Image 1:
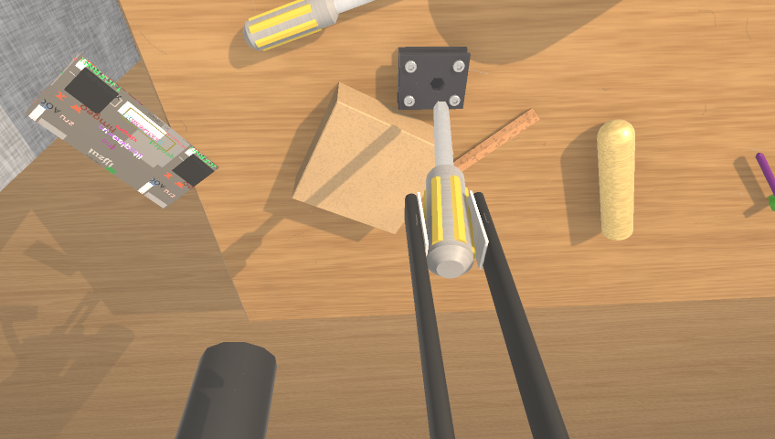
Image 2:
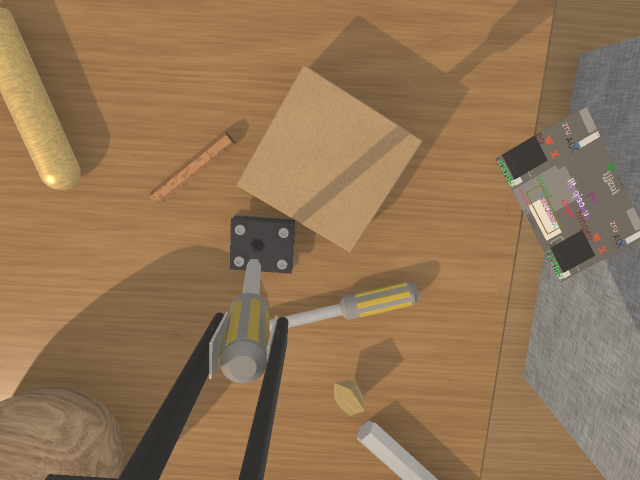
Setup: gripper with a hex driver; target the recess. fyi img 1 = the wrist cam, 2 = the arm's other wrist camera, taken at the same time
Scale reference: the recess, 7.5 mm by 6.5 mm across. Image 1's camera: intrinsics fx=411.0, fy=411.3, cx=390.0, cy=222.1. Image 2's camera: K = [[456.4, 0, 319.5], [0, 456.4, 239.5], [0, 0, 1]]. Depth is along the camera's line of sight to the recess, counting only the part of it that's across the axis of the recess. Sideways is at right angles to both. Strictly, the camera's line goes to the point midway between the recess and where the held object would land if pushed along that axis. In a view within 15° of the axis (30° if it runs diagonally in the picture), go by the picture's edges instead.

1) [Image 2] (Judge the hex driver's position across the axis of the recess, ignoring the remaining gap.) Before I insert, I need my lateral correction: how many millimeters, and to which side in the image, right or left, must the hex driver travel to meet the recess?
3 mm, left
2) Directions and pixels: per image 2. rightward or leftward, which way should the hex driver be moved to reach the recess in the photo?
leftward
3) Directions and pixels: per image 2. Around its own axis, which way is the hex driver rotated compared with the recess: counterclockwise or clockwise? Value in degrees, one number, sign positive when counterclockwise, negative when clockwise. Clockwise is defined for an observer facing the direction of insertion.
0
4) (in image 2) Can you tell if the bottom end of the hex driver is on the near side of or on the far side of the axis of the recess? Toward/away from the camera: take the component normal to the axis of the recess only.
far side
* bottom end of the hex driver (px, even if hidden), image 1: (441, 107)
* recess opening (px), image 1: (437, 84)
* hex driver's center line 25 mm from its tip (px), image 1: (442, 134)
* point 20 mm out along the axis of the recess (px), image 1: (442, 102)
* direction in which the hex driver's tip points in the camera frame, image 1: [0.07, -0.67, 0.74]
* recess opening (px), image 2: (257, 245)
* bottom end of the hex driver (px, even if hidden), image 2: (254, 264)
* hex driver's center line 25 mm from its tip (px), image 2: (252, 281)
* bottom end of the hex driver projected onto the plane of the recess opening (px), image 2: (261, 249)
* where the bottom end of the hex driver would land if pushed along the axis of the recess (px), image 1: (432, 80)
